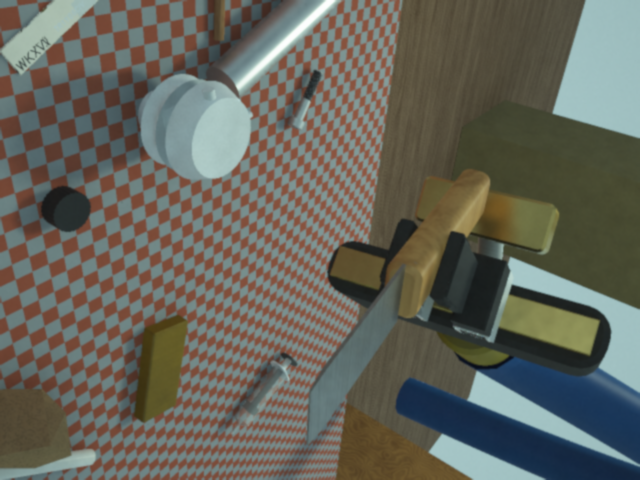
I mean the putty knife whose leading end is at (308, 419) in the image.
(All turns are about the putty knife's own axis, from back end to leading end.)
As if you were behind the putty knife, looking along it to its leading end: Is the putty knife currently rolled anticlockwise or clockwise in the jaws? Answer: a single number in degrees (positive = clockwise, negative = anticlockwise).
-4.5
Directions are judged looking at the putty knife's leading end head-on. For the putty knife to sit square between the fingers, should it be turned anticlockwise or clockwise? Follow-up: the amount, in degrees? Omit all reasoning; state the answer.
Anticlockwise, 4.5 degrees
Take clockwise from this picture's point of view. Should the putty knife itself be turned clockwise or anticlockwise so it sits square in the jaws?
Anticlockwise
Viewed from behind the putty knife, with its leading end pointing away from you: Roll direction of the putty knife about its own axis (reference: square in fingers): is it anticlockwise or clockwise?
Anticlockwise
